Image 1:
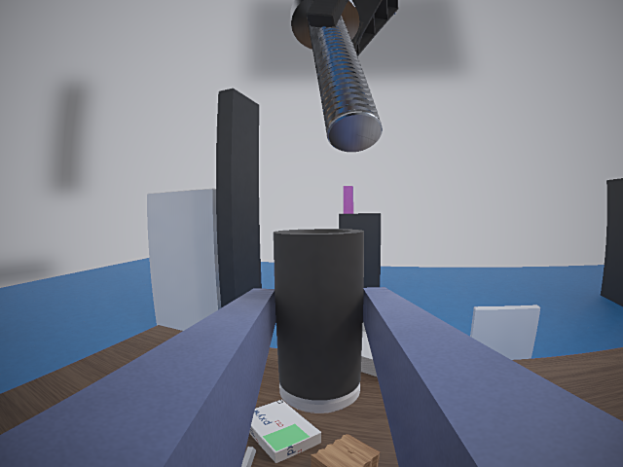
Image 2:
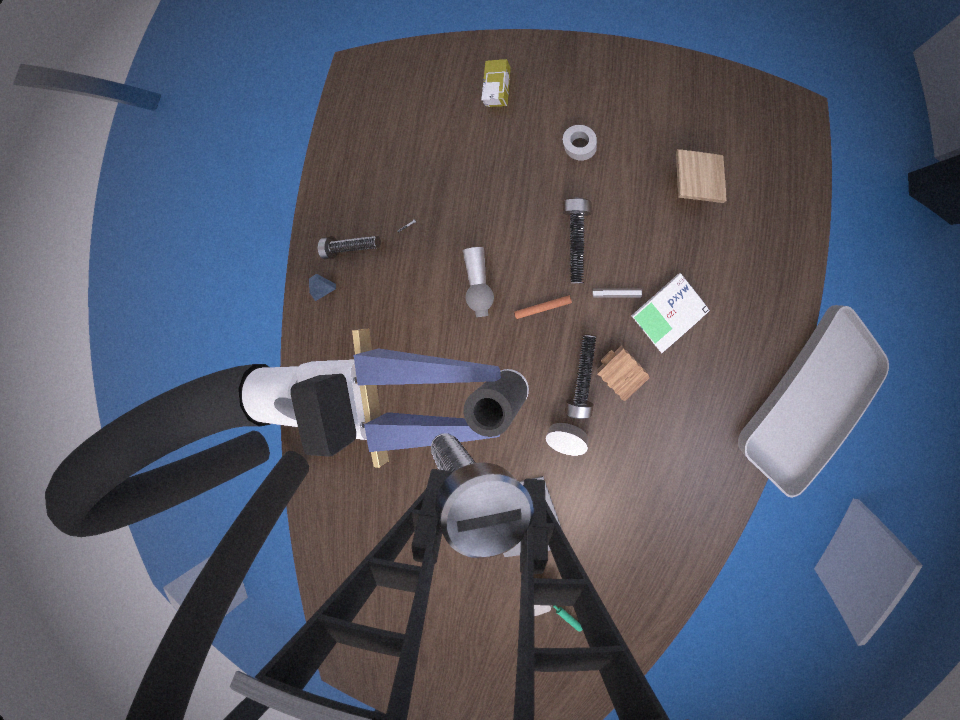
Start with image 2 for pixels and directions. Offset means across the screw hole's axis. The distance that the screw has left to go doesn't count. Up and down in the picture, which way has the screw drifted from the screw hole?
Down

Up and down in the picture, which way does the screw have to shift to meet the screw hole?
Up

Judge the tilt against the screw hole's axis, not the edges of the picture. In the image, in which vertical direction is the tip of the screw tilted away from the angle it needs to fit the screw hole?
Down

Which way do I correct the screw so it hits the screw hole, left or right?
right

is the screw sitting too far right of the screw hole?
no

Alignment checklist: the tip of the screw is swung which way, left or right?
left

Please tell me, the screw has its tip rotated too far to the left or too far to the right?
Too far to the left.
